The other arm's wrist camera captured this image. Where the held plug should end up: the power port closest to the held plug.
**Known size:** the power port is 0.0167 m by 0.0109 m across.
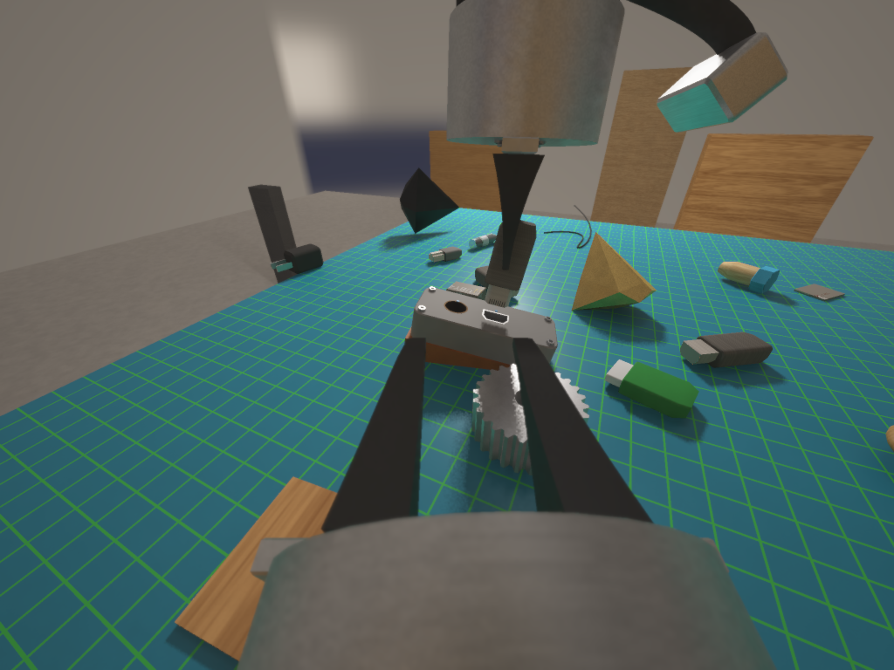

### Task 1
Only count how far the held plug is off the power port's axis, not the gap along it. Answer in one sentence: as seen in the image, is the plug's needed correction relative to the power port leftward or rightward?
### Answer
Its needed correction is rightward.
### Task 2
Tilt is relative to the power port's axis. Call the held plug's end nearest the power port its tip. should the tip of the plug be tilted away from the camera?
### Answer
yes
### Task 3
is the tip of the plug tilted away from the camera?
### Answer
no
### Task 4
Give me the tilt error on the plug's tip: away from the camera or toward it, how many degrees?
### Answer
Toward the camera, 6°
